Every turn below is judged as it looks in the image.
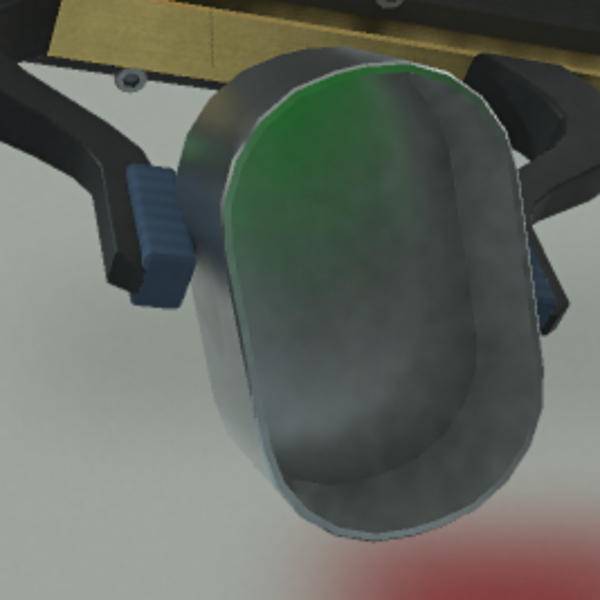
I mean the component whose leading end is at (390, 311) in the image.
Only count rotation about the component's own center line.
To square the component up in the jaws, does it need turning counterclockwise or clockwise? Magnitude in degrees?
Clockwise, 21°

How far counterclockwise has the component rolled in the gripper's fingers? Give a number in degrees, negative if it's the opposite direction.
21

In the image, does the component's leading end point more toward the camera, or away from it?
Toward
